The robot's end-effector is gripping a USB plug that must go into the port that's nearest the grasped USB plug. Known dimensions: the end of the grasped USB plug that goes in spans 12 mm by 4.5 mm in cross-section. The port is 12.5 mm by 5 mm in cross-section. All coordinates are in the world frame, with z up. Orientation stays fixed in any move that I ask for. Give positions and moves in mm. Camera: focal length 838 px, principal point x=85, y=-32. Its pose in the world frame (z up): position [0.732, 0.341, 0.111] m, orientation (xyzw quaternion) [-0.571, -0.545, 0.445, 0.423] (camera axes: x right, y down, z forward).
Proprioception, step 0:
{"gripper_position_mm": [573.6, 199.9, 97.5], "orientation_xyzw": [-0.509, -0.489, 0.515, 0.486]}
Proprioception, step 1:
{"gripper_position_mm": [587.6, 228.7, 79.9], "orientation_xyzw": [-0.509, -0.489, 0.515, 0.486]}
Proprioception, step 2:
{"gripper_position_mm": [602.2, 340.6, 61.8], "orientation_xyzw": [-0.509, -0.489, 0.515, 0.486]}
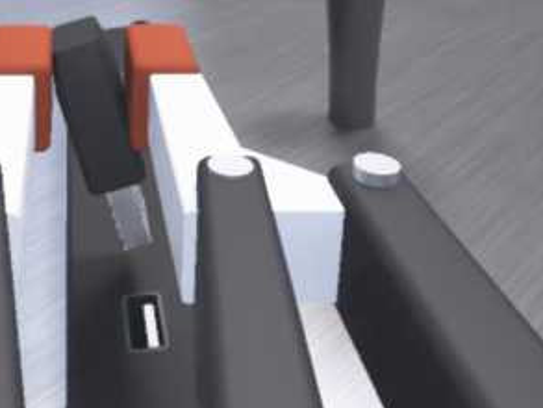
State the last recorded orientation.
[-0.509, -0.489, 0.515, 0.486]
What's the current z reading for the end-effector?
61.8 mm
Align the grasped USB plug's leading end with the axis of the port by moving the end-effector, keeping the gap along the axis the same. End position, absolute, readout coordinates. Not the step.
[616.3, 340.2, 61.8]
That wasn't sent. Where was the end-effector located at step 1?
[587.6, 228.7, 79.9]
